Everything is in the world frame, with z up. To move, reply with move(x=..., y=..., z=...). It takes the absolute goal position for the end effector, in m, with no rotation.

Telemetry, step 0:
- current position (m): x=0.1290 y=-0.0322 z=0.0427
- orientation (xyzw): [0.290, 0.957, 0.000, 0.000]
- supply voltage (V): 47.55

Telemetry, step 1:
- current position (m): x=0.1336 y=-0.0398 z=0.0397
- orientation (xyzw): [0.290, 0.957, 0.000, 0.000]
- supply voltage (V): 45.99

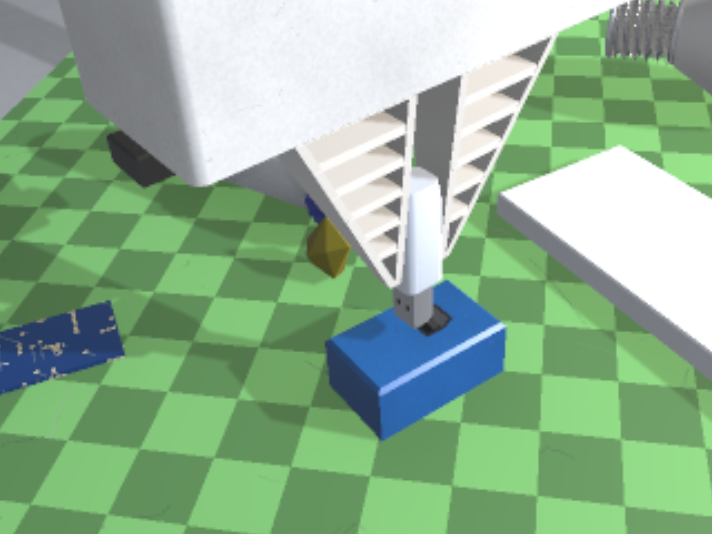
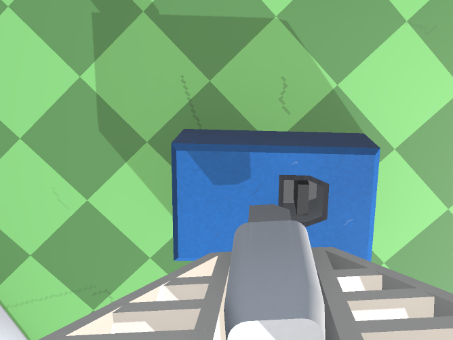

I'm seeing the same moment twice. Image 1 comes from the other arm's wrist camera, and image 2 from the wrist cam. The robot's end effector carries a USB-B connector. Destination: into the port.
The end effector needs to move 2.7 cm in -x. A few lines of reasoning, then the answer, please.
Now at x=0.1336 y=-0.0398 z=0.0397
Move by x=-0.0270 y=0.0000 z=0.0000
x: 0.1336 - 0.0270 = 0.1066
y: -0.0398 + 0.0000 = -0.0398
z: 0.0397 + 0.0000 = 0.0397
Answer: move(x=0.1066, y=-0.0398, z=0.0397)

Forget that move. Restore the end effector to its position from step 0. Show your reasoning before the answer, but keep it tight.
Now at x=0.1336 y=-0.0398 z=0.0397
Move by x=-0.0046 y=0.0076 z=0.0030
x: 0.1336 - 0.0046 = 0.1290
y: -0.0398 + 0.0076 = -0.0322
z: 0.0397 + 0.0030 = 0.0427
Answer: move(x=0.1290, y=-0.0322, z=0.0427)

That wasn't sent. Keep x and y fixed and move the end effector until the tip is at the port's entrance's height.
move(x=0.1336, y=-0.0398, z=0.0332)
